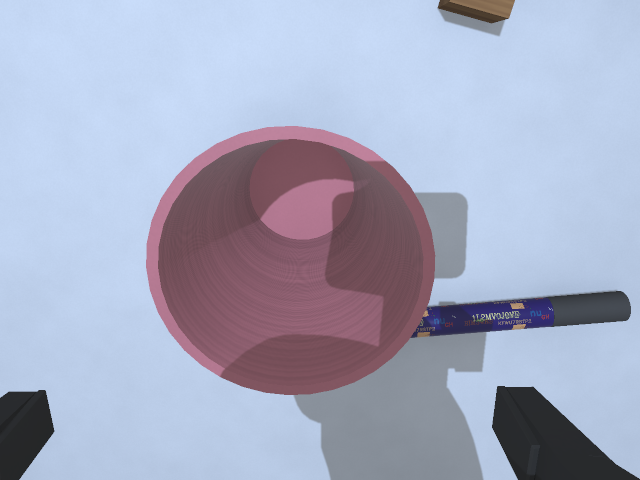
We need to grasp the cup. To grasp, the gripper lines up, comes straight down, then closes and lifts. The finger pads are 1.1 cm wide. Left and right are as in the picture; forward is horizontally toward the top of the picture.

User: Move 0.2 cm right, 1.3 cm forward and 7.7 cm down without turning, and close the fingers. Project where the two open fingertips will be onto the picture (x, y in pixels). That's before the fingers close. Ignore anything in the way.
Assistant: (161, 237) and (429, 235)

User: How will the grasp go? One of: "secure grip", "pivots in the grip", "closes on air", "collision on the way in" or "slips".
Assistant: secure grip

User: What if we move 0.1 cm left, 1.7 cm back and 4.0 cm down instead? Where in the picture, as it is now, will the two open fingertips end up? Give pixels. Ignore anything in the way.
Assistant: (126, 373) and (439, 370)

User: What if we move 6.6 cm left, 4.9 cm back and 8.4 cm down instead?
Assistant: (13, 379) and (247, 377)
